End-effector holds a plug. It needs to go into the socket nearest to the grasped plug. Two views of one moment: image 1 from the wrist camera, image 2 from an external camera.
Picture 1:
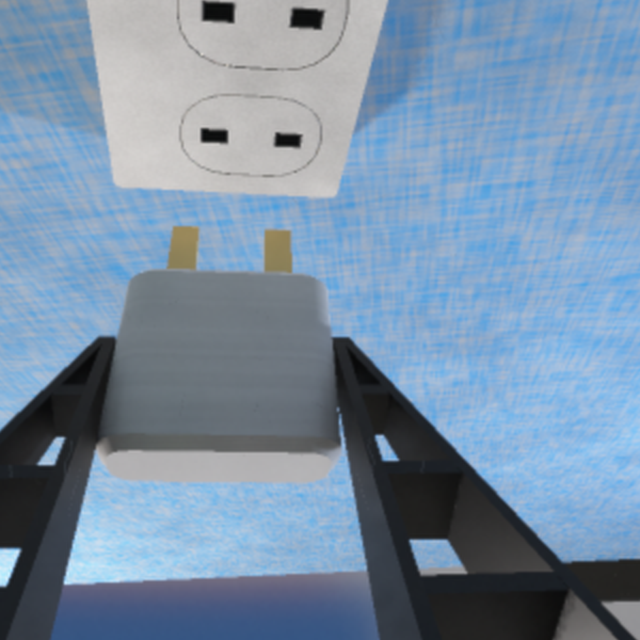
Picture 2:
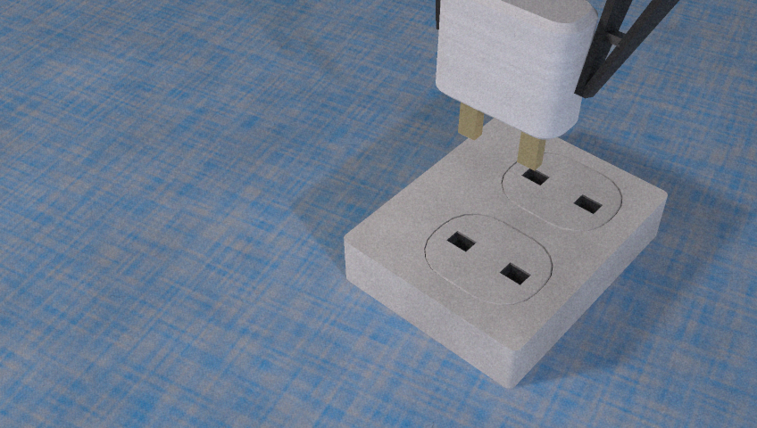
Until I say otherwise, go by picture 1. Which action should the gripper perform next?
Tilt the plug's tail end 2.6 deg further from the camera, pivoting on its tip. Shift the plug 4 mm to the right and 7 mm further from the camera. Then push it straight in.
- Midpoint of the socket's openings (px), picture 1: (251, 138)
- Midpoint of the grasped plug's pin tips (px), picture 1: (232, 231)
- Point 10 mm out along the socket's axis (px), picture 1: (250, 162)
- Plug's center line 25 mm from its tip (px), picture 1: (227, 324)
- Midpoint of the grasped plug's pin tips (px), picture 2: (498, 149)
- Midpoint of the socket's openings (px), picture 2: (487, 257)
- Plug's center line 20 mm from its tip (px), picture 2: (505, 95)
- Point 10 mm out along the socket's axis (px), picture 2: (490, 236)
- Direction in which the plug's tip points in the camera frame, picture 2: [-0.01, 0.74, 0.67]
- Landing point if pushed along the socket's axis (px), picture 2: (489, 239)
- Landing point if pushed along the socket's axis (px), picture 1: (237, 120)
